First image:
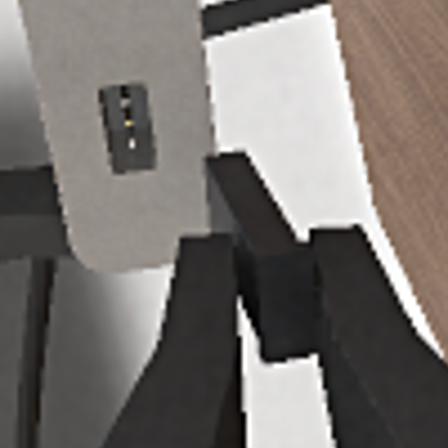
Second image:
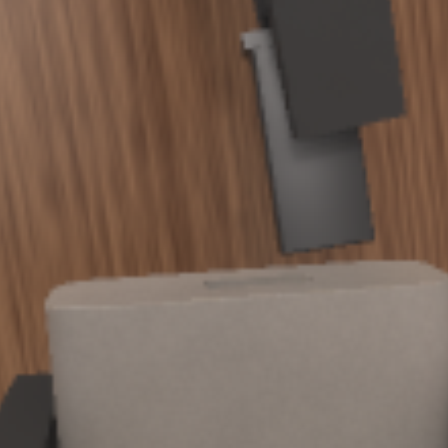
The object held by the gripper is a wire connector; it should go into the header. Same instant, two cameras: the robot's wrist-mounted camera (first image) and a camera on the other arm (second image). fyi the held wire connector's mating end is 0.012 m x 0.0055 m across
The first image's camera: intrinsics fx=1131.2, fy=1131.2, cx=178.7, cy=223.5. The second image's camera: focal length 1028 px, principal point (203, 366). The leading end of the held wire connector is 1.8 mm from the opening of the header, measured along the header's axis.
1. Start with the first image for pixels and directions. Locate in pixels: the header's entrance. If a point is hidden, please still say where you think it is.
(128, 129)
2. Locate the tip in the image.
(227, 194)
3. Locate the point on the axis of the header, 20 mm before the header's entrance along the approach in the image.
(134, 220)
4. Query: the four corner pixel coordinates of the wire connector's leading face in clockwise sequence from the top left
(202, 155), (245, 148), (251, 232), (209, 239)
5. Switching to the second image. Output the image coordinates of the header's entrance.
(258, 281)
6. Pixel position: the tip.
(326, 248)
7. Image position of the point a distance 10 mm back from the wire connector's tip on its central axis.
(314, 170)
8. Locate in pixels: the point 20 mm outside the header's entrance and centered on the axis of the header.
(250, 105)
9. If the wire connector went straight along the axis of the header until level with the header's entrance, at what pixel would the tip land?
(326, 262)
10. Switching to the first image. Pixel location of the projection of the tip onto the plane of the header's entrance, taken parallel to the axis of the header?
(226, 186)
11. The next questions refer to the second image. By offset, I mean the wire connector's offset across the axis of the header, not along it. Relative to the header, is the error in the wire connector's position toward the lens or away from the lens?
Away from the lens
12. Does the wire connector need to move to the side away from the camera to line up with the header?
No
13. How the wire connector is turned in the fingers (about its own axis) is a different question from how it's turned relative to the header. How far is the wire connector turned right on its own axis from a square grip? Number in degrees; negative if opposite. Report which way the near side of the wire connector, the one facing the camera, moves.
1
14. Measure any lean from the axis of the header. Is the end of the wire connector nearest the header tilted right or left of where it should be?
right
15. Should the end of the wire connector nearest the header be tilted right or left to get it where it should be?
left
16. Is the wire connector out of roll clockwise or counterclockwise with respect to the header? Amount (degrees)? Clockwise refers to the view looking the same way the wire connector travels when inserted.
clockwise, 2°
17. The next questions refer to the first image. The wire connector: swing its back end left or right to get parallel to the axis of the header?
left
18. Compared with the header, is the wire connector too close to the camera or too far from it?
Too far
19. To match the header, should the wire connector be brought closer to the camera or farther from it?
Closer
